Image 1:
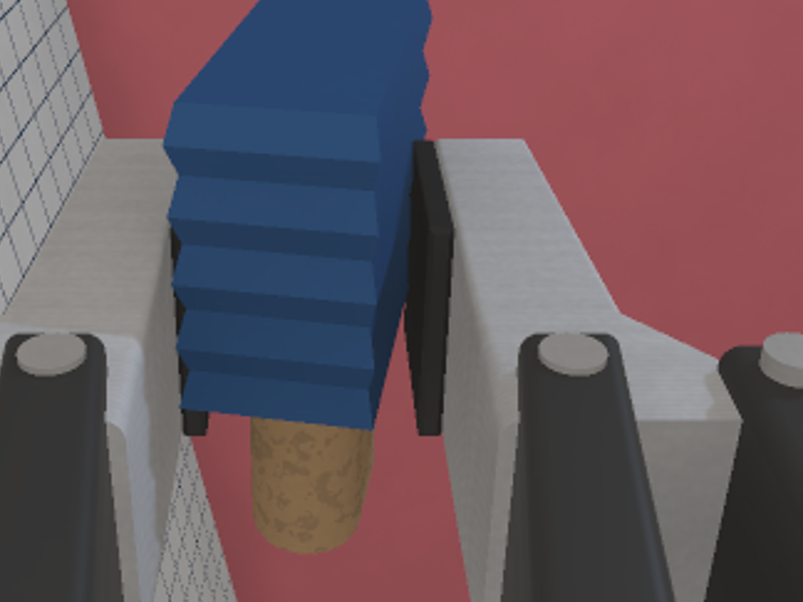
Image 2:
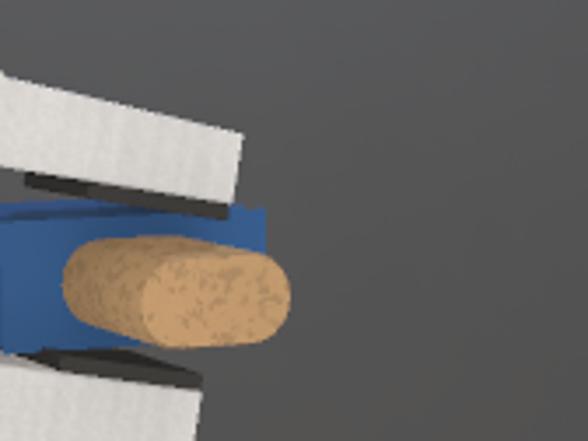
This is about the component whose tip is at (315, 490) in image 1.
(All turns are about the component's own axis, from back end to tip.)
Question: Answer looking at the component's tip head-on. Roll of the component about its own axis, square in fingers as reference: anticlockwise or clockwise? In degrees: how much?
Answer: Anticlockwise, 11°

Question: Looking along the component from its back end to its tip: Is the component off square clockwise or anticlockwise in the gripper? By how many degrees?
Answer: Clockwise, 11°

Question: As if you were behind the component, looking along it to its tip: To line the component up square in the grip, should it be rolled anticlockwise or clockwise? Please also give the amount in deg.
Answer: Anticlockwise, 11°
